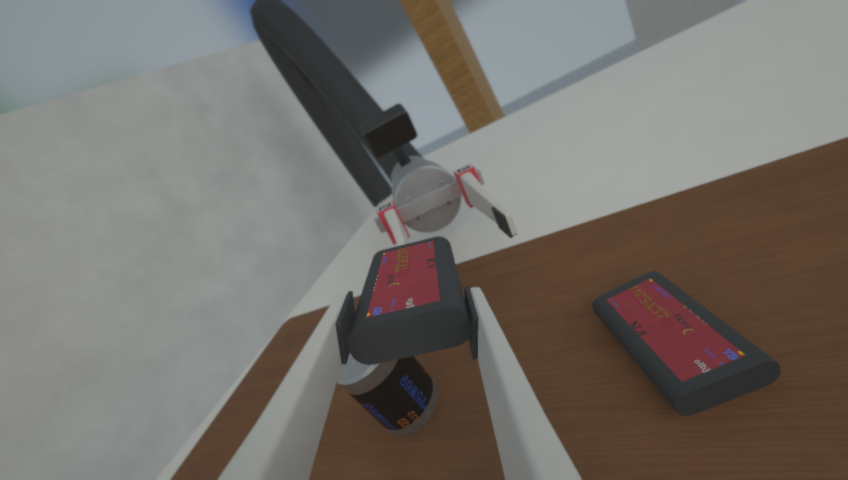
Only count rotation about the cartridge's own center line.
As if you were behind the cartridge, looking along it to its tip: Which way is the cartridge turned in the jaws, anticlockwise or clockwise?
Anticlockwise

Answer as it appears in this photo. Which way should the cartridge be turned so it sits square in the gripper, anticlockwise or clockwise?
Clockwise

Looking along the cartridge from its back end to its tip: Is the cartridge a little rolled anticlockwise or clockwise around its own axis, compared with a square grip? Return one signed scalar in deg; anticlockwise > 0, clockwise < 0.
12
